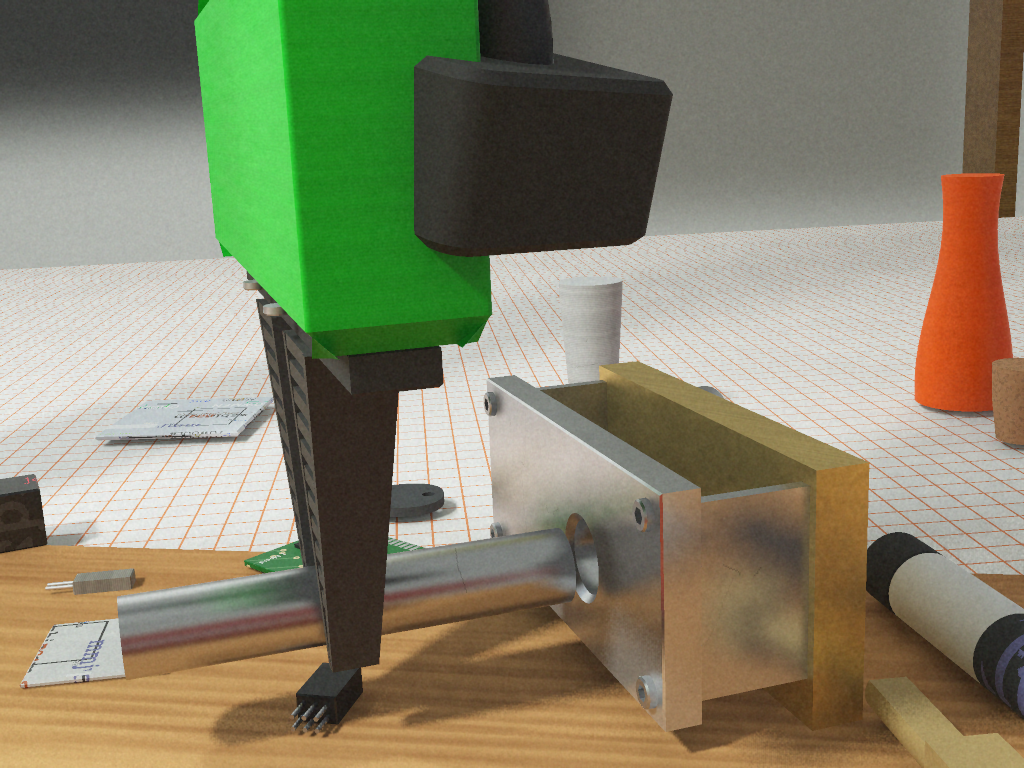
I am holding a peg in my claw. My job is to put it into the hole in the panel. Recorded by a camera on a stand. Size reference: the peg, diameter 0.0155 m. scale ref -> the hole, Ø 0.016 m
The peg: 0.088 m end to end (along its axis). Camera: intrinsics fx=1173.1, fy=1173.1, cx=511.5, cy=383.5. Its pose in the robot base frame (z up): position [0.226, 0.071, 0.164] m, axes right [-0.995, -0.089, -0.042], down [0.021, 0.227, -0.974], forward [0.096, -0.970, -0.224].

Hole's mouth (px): (581, 557)
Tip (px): (562, 564)
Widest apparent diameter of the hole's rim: 77 px
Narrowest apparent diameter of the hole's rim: 25 px
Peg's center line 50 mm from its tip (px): (323, 604)
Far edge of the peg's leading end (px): (551, 566)
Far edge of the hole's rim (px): (569, 560)
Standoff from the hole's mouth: 5 mm
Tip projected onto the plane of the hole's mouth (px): (582, 561)
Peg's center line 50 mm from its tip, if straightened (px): (323, 604)

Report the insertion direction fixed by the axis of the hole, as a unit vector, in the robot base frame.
[-0.92, -0.40, 0.00]

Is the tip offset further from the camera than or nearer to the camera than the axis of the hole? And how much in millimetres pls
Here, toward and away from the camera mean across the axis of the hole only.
Nearer, 1 mm

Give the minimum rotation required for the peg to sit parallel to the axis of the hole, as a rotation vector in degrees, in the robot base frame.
[0, 0, 0]

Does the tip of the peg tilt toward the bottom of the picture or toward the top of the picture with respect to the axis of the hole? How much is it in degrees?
0.0 degrees

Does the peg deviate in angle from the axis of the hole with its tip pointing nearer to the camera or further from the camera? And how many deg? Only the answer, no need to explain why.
0.0 degrees
